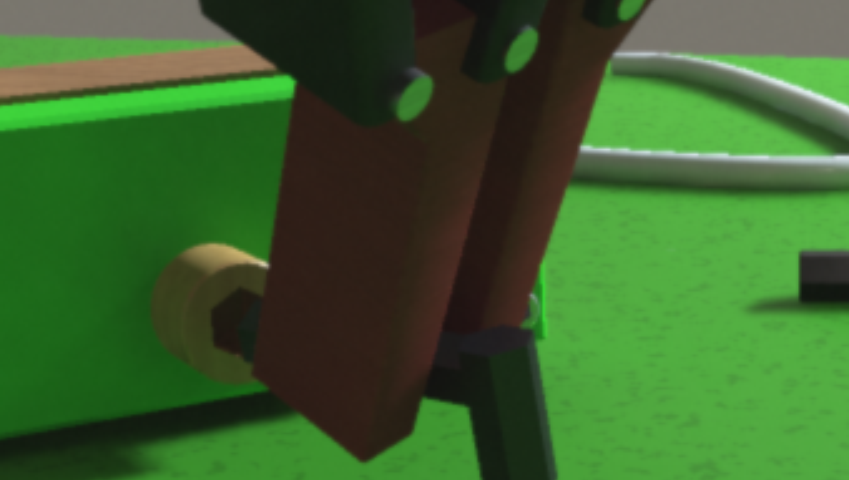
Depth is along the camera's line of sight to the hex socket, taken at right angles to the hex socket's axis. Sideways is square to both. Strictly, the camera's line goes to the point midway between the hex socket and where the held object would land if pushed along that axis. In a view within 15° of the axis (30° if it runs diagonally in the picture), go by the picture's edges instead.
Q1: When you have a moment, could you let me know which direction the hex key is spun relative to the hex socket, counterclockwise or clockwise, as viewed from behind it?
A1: Counterclockwise
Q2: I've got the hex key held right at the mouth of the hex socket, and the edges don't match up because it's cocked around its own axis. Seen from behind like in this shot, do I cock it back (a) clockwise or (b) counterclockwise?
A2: a
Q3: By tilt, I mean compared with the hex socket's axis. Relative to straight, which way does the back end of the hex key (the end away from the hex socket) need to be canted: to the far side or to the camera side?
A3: Camera side
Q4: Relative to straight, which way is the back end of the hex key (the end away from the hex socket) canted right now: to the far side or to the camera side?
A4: Far side
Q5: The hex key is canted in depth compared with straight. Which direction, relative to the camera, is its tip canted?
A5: Toward the camera
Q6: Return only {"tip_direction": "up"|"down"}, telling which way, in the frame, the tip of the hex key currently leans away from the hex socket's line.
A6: {"tip_direction": "down"}
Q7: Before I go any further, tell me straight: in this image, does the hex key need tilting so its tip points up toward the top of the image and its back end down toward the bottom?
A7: Yes
